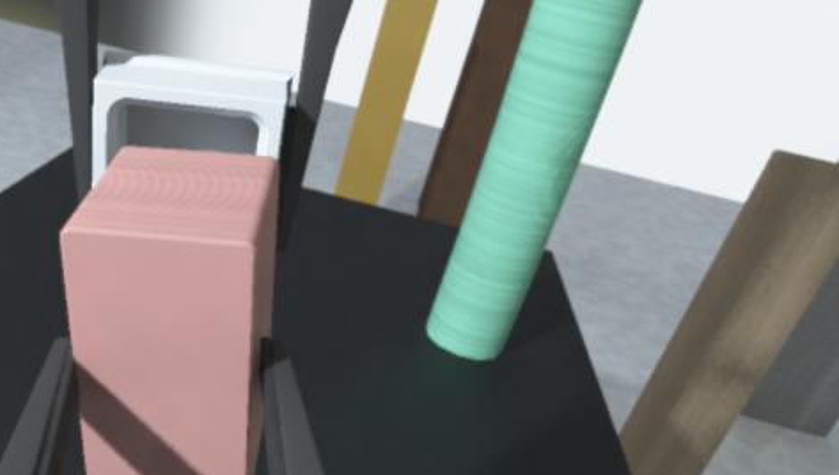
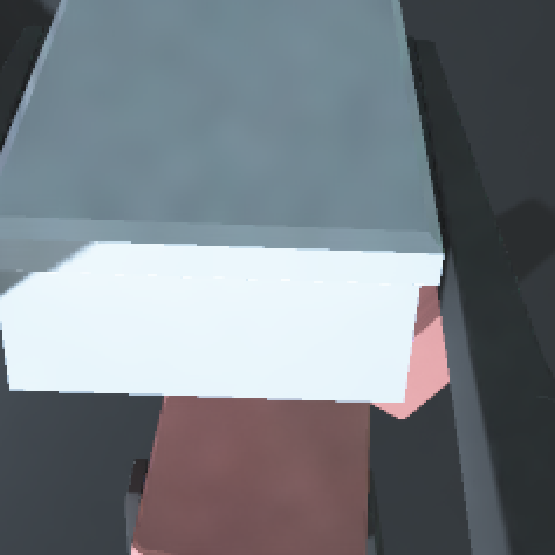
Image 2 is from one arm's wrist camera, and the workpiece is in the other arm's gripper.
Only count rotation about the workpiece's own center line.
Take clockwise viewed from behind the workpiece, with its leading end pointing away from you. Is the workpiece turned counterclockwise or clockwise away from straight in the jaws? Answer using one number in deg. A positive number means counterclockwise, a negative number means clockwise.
1

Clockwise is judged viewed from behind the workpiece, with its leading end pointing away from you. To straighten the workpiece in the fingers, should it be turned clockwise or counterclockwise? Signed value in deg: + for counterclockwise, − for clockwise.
-1
